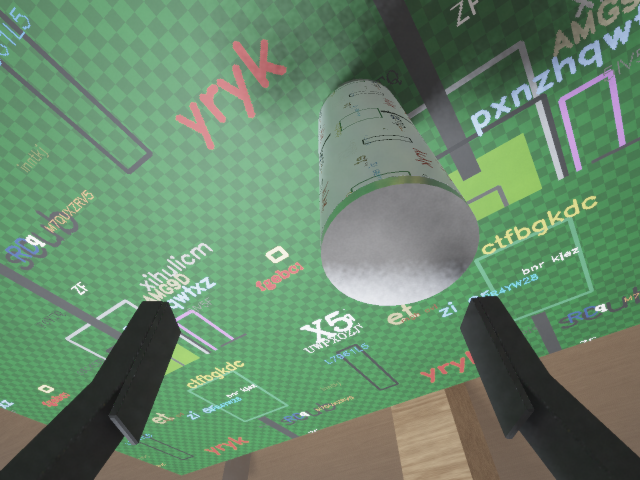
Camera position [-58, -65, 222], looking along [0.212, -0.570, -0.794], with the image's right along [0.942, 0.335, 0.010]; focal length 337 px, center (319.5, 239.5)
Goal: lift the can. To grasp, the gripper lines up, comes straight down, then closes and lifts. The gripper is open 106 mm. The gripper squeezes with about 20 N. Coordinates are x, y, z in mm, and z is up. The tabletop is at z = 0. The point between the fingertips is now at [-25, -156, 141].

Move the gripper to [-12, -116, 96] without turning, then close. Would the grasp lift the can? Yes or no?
Yes

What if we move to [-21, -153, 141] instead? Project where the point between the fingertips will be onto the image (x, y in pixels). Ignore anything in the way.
[333, 312]

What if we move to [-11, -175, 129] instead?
[334, 328]
